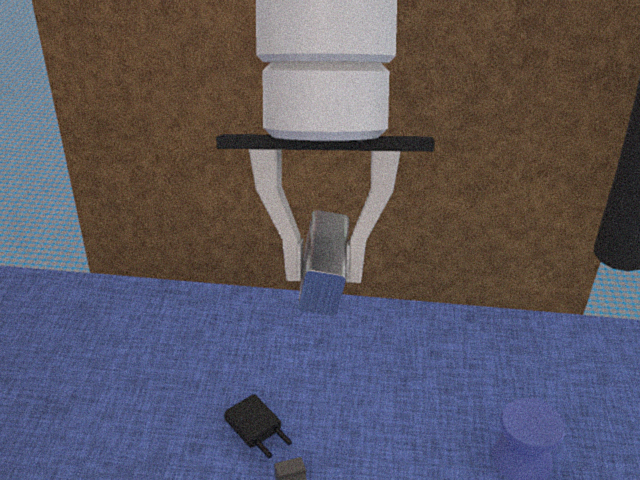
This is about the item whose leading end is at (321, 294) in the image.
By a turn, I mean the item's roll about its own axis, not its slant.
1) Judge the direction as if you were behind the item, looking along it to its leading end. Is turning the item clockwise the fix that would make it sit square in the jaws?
Yes

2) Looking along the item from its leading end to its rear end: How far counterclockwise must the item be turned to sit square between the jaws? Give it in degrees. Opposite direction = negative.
12
